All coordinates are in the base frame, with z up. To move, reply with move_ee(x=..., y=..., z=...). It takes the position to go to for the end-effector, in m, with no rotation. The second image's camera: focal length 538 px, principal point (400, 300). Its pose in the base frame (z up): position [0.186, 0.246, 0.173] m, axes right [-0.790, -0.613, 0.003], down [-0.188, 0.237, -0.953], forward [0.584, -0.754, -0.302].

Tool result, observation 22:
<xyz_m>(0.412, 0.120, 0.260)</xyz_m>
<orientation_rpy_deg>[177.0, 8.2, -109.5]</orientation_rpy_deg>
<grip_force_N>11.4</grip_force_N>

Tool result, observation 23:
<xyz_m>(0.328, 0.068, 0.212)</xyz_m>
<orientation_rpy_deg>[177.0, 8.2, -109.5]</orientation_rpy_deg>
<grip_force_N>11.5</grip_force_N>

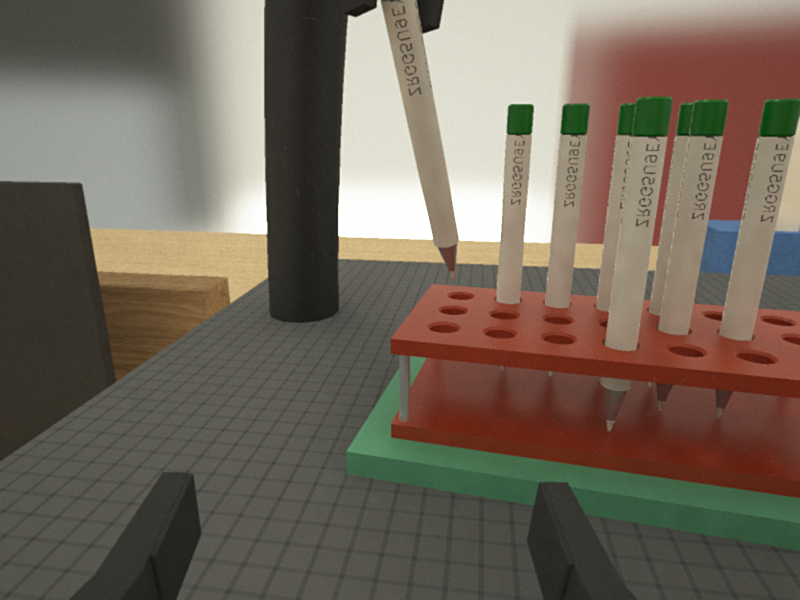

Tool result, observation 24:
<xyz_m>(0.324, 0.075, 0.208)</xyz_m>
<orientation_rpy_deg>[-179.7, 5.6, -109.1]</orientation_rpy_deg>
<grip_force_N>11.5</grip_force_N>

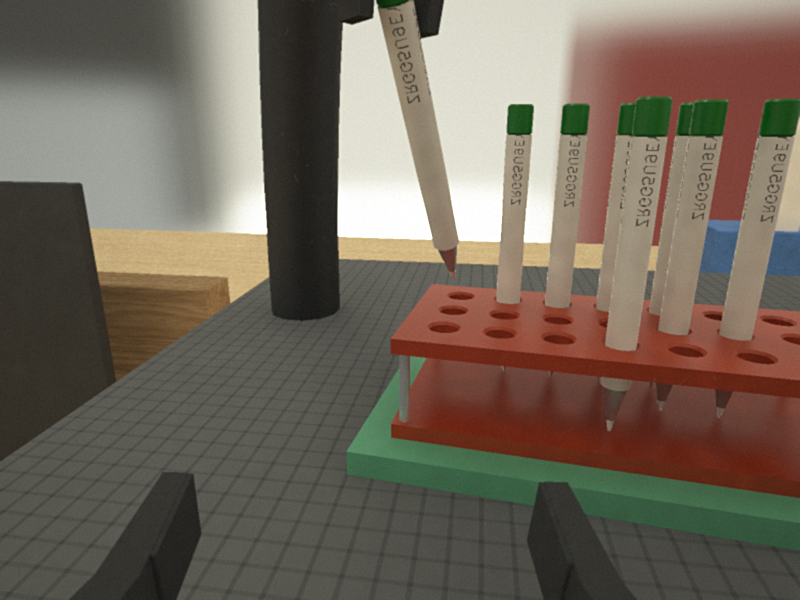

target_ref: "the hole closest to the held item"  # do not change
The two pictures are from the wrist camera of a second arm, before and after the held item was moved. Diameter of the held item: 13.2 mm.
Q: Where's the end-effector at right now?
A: (0.324, 0.075, 0.208)

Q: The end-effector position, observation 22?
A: (0.412, 0.120, 0.260)
